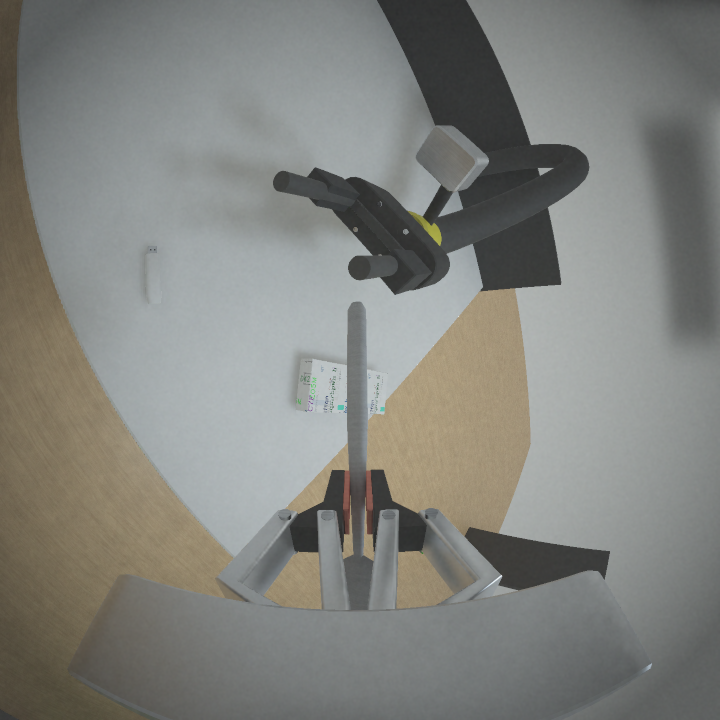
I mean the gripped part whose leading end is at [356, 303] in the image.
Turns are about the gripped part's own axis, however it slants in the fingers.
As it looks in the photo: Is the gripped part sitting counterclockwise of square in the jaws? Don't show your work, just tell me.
Yes

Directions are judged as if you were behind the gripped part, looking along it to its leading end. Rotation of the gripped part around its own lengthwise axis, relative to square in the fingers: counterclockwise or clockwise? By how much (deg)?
Counterclockwise, 21 degrees

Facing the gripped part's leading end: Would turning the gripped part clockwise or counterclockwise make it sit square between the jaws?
Counterclockwise

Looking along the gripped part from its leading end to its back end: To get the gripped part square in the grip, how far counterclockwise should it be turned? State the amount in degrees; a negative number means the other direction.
+21
